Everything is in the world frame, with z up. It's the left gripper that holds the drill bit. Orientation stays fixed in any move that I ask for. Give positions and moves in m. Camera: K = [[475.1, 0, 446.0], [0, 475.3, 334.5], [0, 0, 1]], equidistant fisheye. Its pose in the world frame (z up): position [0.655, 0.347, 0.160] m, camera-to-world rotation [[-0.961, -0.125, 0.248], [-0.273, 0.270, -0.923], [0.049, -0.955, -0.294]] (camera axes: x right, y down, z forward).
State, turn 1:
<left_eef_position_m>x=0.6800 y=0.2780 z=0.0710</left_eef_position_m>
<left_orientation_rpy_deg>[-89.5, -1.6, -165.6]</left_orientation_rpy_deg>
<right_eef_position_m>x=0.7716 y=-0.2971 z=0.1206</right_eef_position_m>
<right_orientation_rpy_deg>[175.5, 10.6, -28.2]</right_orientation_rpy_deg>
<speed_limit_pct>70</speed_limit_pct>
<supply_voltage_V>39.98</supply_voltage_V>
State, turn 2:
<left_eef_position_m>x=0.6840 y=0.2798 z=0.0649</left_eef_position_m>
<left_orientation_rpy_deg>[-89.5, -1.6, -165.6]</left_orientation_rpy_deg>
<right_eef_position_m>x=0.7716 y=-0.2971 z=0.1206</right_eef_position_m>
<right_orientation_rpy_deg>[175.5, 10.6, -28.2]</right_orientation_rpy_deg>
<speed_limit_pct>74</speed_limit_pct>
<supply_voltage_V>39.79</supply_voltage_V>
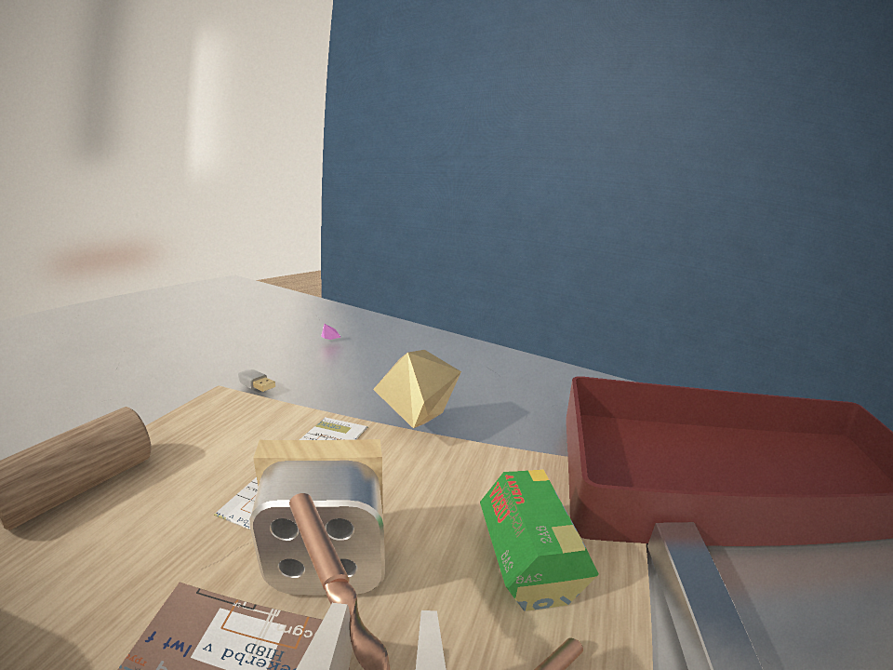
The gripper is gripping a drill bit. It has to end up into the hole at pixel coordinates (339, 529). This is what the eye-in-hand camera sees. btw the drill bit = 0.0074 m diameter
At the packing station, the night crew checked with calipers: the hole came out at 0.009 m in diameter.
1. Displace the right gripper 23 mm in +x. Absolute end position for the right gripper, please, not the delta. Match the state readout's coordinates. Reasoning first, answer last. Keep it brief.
Now at x=0.7716 y=-0.2971 z=0.1206
Move by x=0.0230 y=0.0000 z=0.0000
x: 0.7716 + 0.0230 = 0.7946
y: -0.2971 + 0.0000 = -0.2971
z: 0.1206 + 0.0000 = 0.1206
=> x=0.7946 y=-0.2971 z=0.1206
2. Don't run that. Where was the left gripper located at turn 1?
x=0.6800 y=0.2780 z=0.0710
